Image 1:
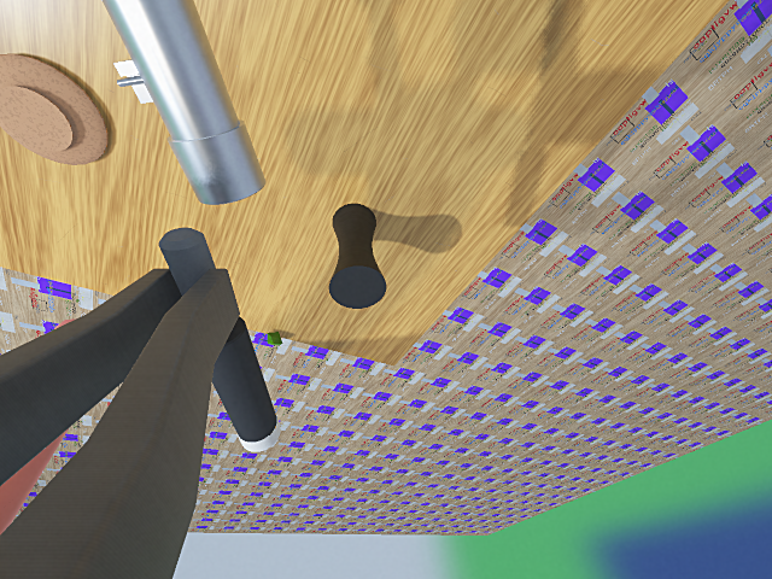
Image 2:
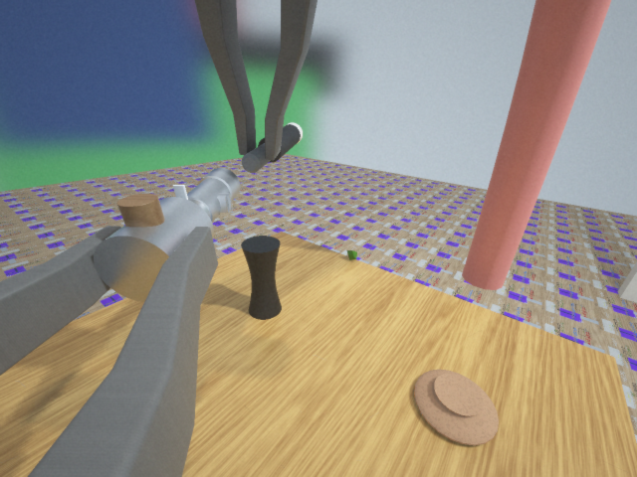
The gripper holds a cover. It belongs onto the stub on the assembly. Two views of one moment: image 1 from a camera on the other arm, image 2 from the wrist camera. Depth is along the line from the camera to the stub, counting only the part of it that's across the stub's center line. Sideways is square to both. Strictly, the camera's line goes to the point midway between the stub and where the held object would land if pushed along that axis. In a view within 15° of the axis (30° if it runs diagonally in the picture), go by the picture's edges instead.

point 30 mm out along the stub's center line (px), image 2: [225, 181]
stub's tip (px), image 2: [249, 164]
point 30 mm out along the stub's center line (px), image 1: [126, 104]
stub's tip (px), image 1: [179, 234]
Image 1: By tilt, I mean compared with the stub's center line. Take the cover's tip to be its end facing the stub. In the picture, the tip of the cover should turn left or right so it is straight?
left
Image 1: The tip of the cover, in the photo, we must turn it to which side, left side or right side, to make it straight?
left
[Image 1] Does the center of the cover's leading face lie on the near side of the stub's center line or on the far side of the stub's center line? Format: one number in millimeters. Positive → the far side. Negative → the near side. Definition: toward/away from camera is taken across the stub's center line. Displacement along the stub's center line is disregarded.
3.7
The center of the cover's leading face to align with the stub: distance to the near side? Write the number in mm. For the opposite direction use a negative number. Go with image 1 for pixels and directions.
3.7
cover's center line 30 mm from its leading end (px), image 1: [175, 58]
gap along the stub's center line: 7.8 mm
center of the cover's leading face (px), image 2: [223, 183]
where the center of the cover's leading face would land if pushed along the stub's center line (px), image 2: [229, 179]
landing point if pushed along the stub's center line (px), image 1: [240, 216]
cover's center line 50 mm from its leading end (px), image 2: [185, 222]
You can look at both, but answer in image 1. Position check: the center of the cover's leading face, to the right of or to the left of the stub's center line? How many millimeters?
right, 16.0 mm
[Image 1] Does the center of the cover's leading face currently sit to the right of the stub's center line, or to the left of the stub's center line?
right
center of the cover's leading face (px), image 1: [233, 190]
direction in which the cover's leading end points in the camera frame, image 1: [0.12, 0.75, 0.65]
